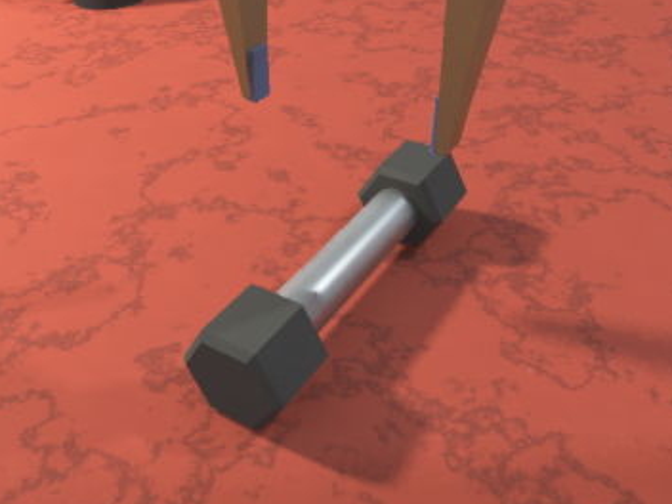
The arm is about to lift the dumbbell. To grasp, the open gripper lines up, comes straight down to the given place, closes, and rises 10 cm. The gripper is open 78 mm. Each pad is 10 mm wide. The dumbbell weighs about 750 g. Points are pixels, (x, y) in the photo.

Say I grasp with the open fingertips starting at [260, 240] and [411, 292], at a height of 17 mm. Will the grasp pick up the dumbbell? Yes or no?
Yes
